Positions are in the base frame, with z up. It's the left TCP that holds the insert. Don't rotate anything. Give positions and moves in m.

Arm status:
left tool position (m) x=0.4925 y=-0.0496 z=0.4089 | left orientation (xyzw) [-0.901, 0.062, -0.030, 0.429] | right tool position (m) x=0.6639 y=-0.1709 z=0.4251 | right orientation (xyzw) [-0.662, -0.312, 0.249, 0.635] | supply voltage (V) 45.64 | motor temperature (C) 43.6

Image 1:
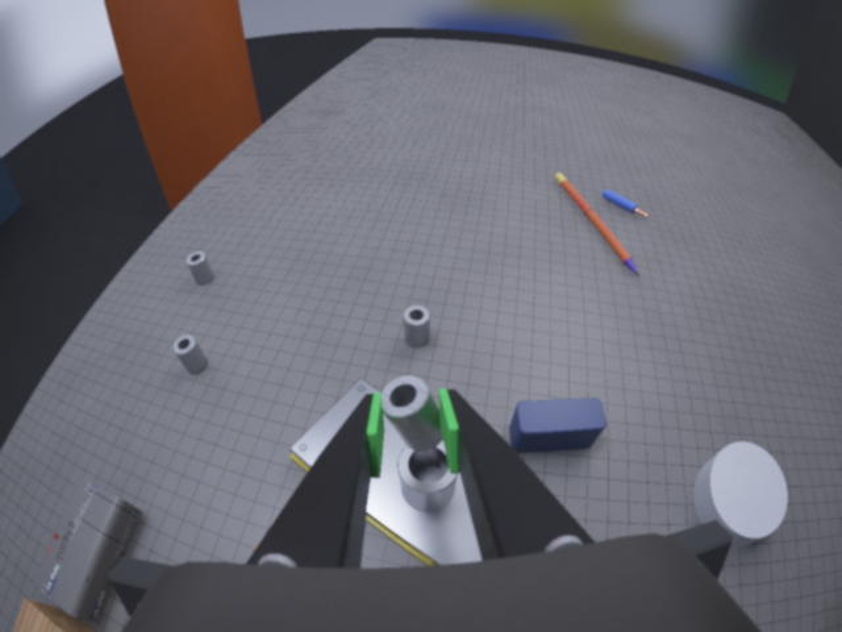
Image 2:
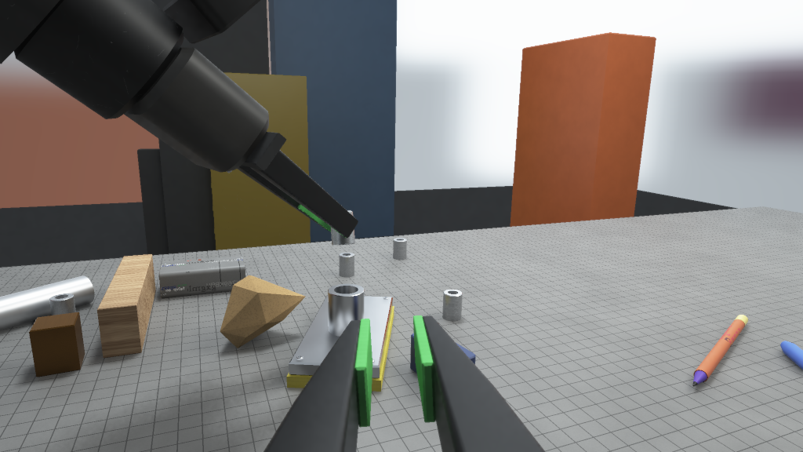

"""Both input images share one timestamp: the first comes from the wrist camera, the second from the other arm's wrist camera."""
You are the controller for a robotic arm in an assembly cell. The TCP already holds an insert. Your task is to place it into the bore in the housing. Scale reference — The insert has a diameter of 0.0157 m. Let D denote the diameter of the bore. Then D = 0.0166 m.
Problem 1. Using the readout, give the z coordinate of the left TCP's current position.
0.4089 m
